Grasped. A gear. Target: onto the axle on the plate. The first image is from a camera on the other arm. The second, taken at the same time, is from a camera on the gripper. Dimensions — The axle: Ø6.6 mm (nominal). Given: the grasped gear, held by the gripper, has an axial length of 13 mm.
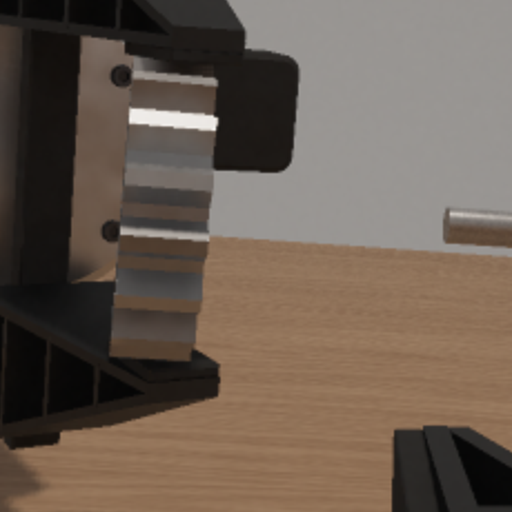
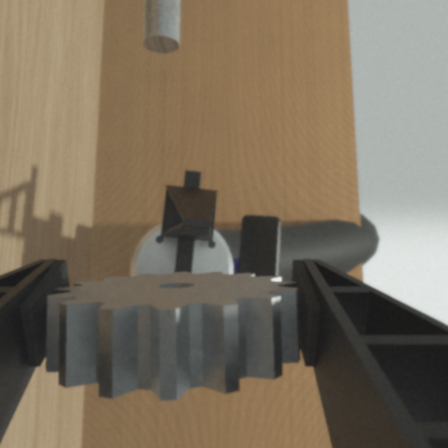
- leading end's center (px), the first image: [199, 211]
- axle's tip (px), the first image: [446, 224]
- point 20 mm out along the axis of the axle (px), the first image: [336, 216]
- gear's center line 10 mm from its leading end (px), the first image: [138, 207]
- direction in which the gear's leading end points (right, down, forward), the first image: [0.99, 0.08, 0.15]
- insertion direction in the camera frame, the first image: [1.00, 0.07, 0.06]
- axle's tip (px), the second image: [161, 44]
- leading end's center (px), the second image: [176, 285]
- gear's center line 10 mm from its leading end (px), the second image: [177, 335]
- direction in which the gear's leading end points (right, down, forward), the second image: [-0.02, -0.99, 0.10]
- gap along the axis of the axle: 44.1 mm
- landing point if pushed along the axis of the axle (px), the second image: [180, 82]
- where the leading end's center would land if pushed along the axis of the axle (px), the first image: [464, 231]
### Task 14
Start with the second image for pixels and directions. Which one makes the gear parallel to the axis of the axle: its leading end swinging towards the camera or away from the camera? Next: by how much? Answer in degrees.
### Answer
away, 5 degrees
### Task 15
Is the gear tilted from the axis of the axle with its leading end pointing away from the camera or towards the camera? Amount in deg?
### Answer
towards, 5 degrees
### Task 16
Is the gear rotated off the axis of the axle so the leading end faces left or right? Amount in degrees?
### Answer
left, 2 degrees
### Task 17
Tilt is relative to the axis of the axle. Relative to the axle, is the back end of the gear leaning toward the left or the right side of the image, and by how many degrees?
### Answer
Toward the right side, 2 degrees
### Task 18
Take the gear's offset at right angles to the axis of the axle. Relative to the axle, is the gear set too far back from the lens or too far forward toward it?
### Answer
Too far back from the lens, 16.4 mm.
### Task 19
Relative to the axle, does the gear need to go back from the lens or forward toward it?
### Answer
Forward toward the lens, 16.4 mm.
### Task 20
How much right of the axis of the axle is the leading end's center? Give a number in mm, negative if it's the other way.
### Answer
4.0
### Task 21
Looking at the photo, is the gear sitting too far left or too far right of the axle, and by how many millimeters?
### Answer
Too far right, 4.0 mm
